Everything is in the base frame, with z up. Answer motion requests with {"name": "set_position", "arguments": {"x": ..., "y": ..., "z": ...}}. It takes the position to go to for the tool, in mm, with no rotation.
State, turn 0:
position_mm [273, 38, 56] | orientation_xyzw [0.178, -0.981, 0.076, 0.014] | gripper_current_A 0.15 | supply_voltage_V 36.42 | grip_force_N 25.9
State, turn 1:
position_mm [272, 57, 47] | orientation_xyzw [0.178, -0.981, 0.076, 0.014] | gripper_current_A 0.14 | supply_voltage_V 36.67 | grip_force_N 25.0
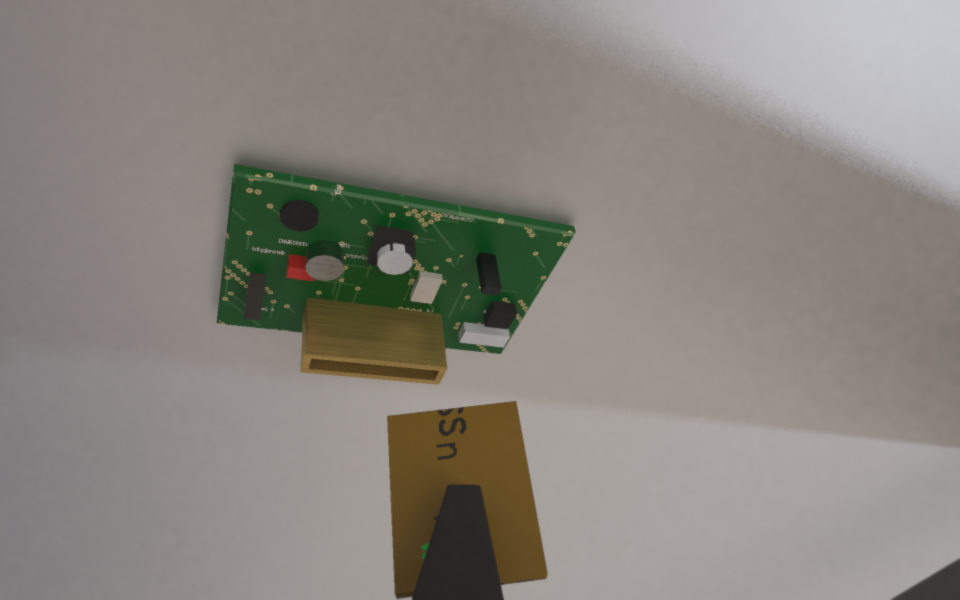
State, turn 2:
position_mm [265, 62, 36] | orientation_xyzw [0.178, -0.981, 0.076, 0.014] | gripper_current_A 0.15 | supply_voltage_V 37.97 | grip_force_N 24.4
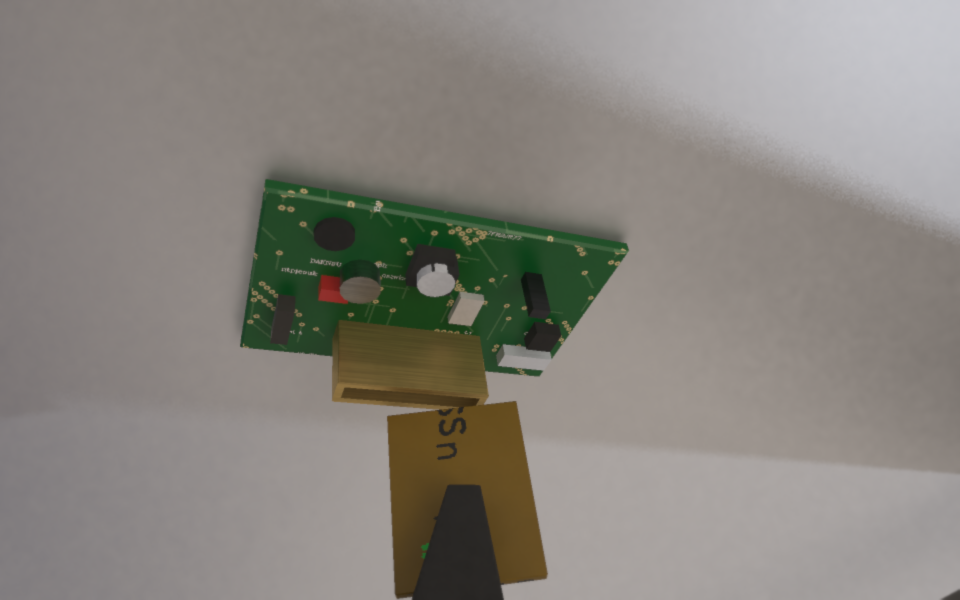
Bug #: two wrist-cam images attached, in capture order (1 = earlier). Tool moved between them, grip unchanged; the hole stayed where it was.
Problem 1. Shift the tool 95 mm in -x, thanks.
{"name": "set_position", "arguments": {"x": 170, "y": 62, "z": 36}}
